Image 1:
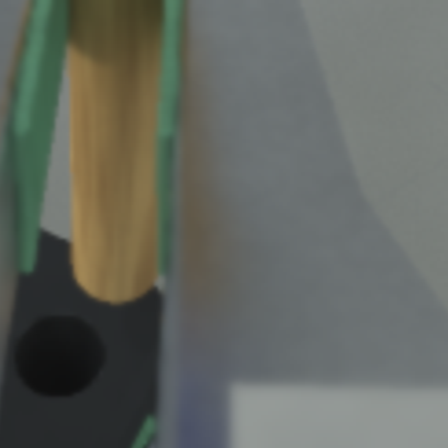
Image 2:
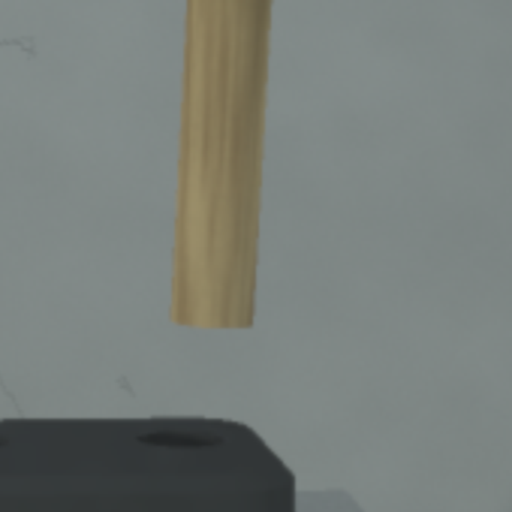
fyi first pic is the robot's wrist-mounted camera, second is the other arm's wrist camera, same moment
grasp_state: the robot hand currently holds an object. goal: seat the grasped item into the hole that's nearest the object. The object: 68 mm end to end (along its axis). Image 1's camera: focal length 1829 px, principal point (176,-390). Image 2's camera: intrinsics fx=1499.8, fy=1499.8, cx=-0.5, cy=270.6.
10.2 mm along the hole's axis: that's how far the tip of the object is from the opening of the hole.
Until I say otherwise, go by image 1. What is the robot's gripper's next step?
Tilt the object's back end 2.5° further from the camera, pivoting on its tip. Shift the object 5.7 mm to the left and 2.1 mm nearer to the camera. Then push it straight in.
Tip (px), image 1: (116,261)
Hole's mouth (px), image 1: (59,353)
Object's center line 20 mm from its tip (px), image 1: (118,126)
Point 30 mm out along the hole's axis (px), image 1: (43,146)
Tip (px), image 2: (211,322)
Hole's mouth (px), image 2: (181,437)
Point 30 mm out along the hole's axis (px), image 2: (182,116)
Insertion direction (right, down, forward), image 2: [0.01, 1.00, 0.09]
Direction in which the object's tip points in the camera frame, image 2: [-0.04, 0.99, 0.11]
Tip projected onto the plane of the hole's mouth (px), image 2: (211,427)
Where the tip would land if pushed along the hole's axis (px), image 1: (119,327)
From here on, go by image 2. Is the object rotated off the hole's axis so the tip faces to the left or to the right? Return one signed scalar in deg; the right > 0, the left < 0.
-2.8
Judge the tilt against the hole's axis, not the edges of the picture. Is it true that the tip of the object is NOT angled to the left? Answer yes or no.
no
